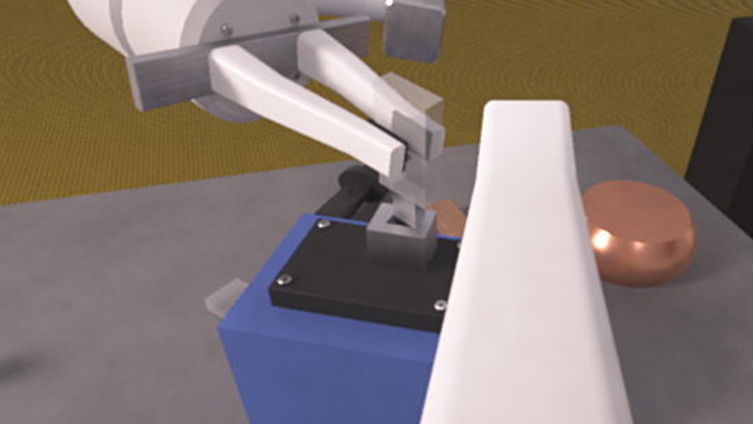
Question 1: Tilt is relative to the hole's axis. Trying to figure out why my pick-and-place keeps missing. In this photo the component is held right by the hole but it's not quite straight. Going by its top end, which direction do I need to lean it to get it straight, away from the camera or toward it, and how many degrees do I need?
Away from the camera, 8°

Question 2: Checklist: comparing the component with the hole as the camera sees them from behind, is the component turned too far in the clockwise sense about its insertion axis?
Yes

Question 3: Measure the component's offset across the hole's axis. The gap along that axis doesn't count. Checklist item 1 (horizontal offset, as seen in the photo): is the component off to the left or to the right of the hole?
Right

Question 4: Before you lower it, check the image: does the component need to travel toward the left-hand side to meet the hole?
Yes
